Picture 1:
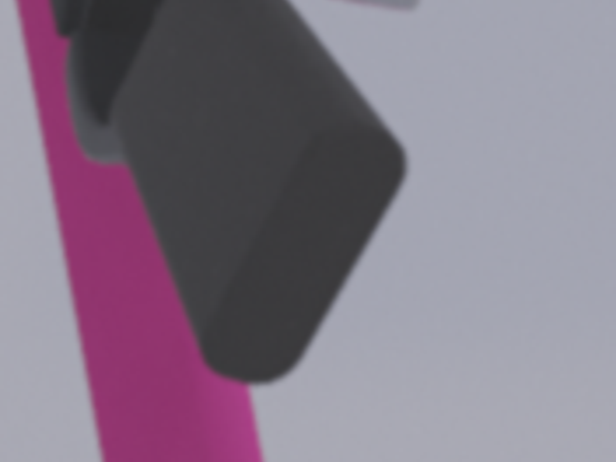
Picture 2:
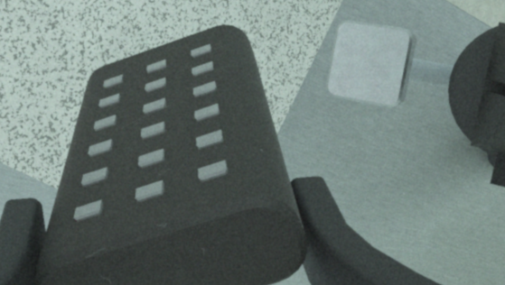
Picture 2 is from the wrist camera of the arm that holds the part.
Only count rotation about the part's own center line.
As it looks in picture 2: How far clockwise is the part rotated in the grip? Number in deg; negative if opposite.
-17.1
